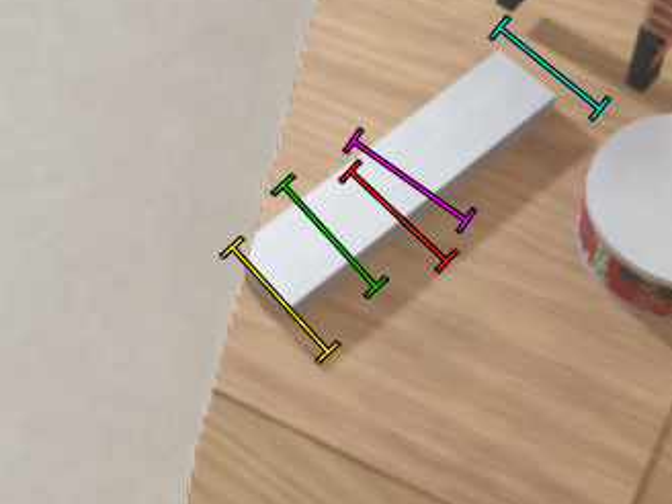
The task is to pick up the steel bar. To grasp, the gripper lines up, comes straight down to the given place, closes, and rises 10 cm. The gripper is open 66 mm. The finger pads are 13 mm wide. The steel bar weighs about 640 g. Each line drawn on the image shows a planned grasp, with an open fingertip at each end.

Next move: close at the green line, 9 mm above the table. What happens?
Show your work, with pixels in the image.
Open fingertips: (283, 184) and (376, 287)
Way in: clear.
The fingers overlap it by 4 mm from their tips.
Width at the pads: 37 mm
Once gripped, the pads press on it about 5° from head-on.
Weight: about 640 g
Center of mass: (400, 178), 44 mm horizontally from the middle of where it's gripped
That's more twist than the pads can resist.
Answer: It swings in the fingers, since they grip too far from its center of mass.
